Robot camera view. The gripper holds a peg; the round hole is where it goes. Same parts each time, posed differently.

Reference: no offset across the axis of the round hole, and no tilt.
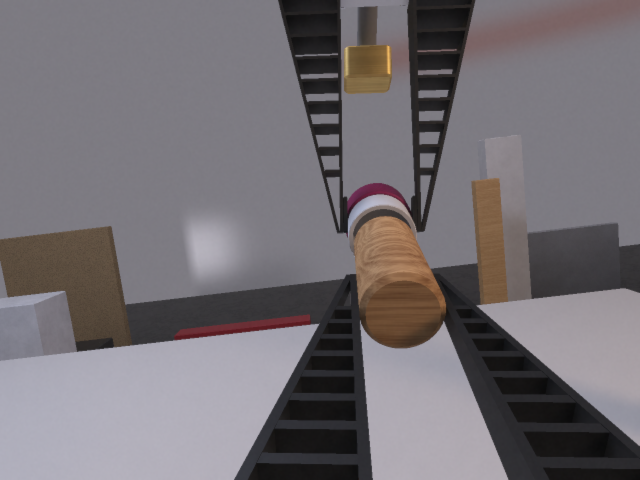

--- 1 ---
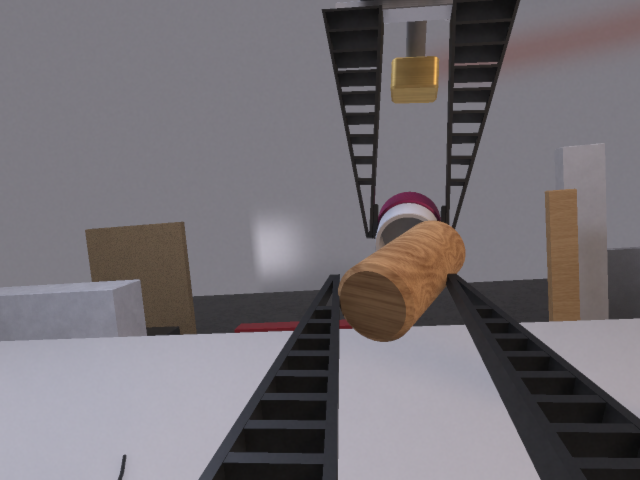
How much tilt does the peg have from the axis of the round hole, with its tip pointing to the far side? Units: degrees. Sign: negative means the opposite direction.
+3
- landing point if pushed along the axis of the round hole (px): [433, 236]
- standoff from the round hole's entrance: 18.3 mm
